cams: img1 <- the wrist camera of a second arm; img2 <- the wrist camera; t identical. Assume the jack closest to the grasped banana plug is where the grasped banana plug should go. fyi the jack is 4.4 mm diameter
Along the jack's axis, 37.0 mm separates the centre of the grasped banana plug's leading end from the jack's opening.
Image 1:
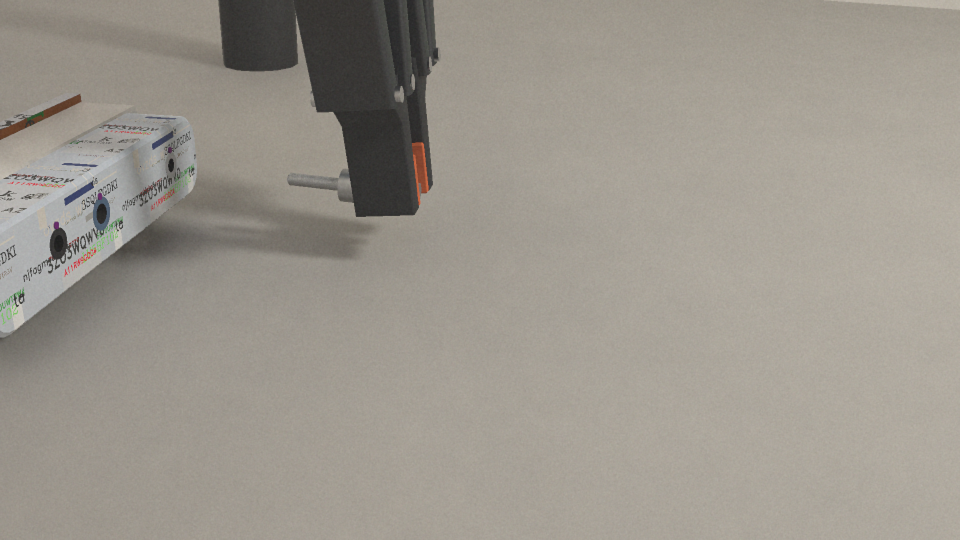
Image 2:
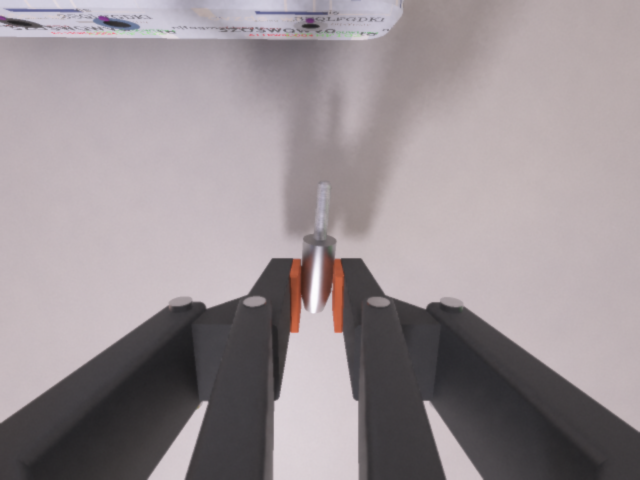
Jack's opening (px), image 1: (171, 165)
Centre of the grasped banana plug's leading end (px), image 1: (288, 178)
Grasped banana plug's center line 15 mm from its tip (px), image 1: (333, 183)
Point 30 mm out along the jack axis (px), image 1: (262, 171)
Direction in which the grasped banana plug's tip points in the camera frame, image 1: [-0.98, -0.12, 0.18]
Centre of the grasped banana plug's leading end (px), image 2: (324, 181)
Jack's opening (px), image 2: (310, 26)
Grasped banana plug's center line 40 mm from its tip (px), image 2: (314, 301)
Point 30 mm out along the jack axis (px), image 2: (310, 157)
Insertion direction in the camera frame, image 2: [0.01, -0.94, -0.34]
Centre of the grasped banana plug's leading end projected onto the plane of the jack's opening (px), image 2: (326, 30)
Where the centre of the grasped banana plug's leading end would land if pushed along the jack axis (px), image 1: (177, 171)
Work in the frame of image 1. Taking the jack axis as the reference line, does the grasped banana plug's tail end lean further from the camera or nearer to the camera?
Nearer
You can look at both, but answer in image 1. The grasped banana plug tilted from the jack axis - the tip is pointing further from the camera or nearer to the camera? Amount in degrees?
Further, 3 deg
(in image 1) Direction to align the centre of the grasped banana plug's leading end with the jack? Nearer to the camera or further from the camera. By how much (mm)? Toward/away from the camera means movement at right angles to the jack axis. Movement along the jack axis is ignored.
Nearer, 5 mm
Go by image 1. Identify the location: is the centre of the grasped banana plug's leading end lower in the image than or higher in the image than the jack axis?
Lower
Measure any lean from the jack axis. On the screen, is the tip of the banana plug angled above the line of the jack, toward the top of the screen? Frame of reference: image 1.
Yes
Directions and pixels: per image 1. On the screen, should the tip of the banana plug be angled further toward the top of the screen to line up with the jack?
No
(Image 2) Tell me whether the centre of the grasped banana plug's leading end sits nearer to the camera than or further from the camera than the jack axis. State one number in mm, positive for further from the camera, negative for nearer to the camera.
+3
